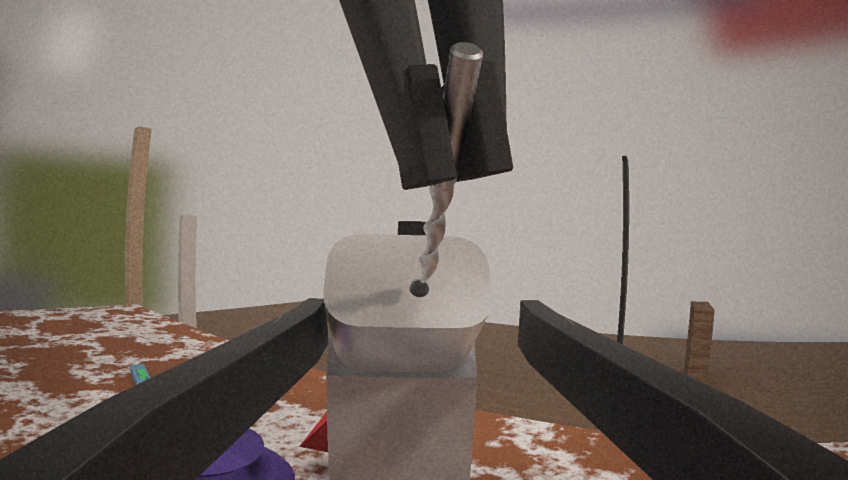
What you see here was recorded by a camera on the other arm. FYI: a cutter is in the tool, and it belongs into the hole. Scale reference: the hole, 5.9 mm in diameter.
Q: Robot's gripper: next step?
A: Move the cutter 1.1 mm left and 0.7 mm to the far side. Then guide it straight in.
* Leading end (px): (425, 275)
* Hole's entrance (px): (419, 288)
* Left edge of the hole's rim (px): (409, 286)
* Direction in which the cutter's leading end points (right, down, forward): [-0.09, 0.60, 0.79]
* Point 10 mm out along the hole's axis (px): (422, 270)
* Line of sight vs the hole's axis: 30.1°
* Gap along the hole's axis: 8.9 mm
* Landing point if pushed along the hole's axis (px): (422, 290)
